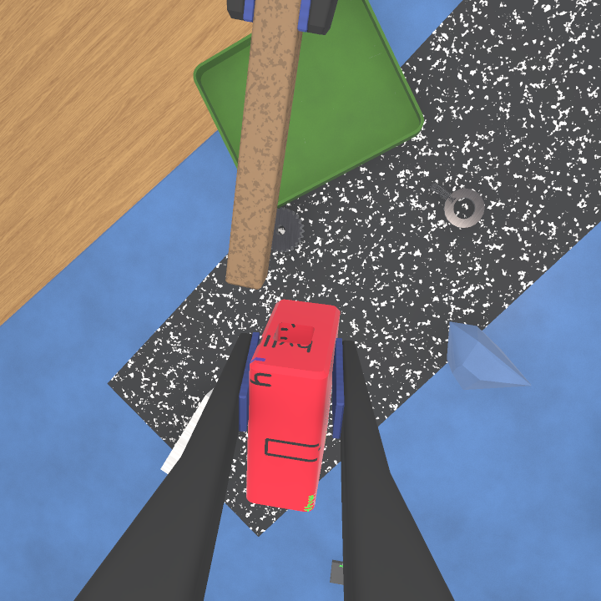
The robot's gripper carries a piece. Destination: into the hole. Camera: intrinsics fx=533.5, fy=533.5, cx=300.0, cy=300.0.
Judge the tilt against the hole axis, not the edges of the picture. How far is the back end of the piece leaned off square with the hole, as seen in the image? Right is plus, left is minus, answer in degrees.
5°

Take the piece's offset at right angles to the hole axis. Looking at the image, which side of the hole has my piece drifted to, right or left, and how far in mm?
Left, 17 mm

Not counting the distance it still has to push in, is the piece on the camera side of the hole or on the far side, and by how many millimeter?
On the far side, 5 mm.

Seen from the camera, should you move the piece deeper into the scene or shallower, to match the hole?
Shallower
